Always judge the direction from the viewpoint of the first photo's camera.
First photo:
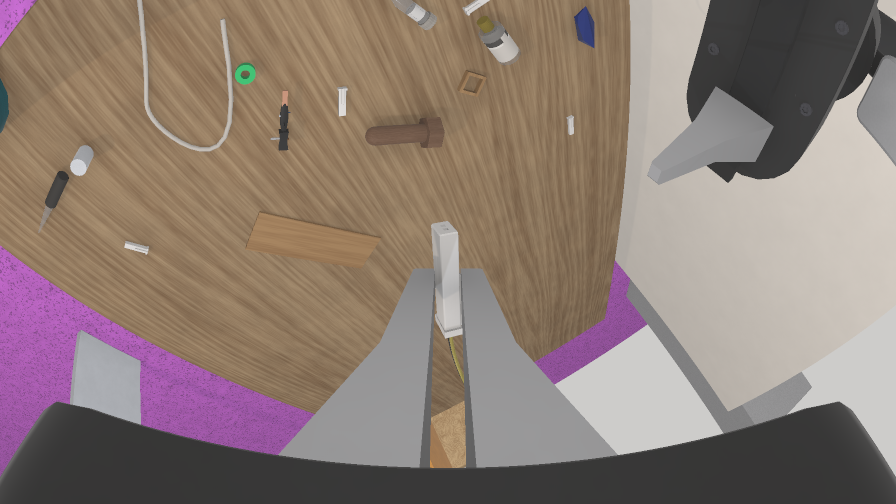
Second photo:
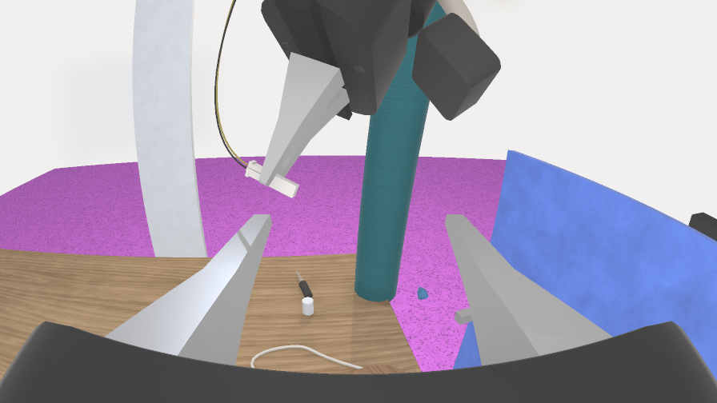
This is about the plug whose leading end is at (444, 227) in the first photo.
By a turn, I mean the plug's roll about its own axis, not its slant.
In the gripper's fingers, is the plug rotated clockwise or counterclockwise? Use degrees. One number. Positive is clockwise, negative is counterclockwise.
-19
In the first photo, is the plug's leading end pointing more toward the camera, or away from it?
toward
